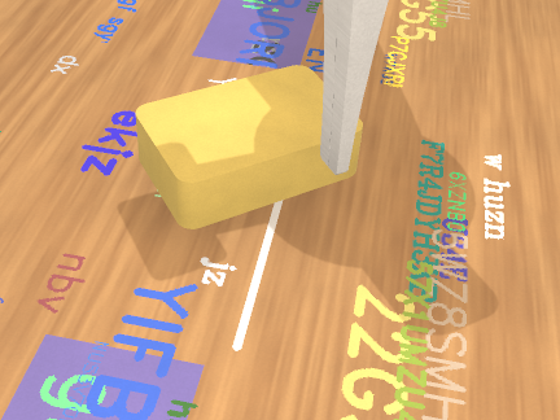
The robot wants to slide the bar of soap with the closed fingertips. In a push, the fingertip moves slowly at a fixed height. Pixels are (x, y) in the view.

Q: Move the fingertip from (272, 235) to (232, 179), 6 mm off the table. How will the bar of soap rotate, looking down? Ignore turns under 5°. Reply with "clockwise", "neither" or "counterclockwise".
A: clockwise
